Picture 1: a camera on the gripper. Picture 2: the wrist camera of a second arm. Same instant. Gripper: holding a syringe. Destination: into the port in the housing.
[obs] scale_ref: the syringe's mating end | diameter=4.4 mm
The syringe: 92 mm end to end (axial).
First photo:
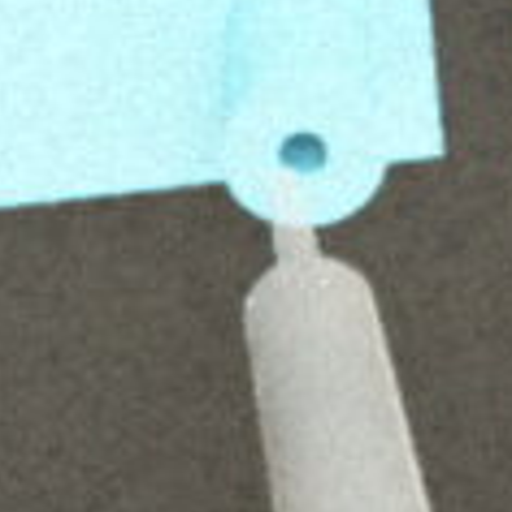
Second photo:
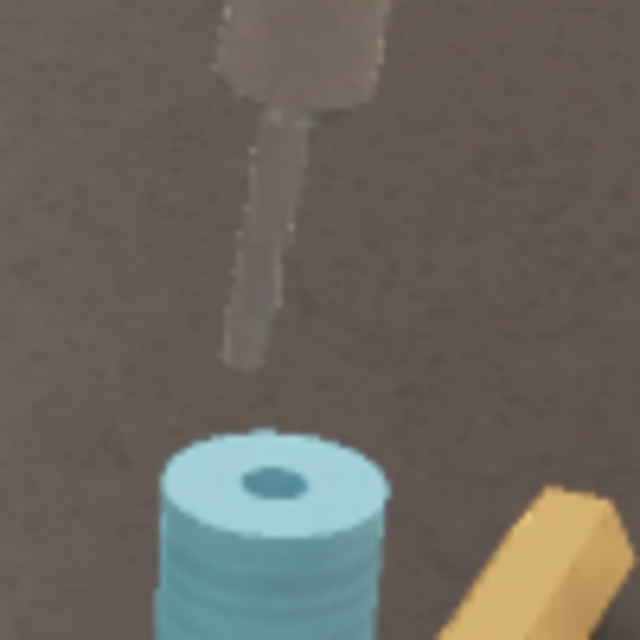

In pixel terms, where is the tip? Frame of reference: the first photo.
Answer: [282, 182]

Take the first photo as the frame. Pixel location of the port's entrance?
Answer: [303, 153]

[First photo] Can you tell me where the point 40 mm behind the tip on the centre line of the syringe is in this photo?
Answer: [330, 413]

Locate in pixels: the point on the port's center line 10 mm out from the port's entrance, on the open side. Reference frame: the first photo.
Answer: [306, 193]

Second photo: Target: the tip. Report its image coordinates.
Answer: [242, 359]

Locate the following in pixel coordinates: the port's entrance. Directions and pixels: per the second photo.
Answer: [275, 483]

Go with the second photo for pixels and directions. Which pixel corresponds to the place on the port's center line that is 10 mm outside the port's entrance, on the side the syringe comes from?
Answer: [282, 374]

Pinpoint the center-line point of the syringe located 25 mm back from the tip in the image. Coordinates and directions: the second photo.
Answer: [296, 68]

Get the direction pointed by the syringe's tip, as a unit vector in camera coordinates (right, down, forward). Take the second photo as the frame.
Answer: [-0.15, 0.77, 0.62]

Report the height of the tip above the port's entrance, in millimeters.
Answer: 11 mm

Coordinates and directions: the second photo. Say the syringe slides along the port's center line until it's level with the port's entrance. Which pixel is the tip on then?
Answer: [235, 480]

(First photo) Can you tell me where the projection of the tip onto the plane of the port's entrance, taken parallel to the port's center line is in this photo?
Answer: [280, 138]

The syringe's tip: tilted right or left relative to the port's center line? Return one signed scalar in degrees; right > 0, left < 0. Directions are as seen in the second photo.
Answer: -7

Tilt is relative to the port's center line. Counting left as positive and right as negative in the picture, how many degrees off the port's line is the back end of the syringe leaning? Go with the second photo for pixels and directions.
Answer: -7°

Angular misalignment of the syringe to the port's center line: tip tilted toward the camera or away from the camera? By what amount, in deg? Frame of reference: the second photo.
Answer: away, 1°

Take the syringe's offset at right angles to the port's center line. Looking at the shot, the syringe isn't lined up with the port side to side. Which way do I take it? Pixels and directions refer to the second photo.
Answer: Right

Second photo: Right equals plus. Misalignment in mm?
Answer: -3 mm

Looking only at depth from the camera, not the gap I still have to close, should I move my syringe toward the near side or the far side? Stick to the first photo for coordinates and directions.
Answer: Toward the far side.

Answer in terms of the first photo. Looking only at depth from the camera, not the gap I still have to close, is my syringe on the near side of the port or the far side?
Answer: It's on the near side.

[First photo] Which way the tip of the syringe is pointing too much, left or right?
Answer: It points too much to the left.

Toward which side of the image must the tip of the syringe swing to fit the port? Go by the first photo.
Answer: Right

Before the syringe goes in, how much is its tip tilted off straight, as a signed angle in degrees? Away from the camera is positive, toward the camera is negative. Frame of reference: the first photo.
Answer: -5°

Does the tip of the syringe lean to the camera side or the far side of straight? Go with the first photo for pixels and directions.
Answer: It leans to the camera side, by 5°.
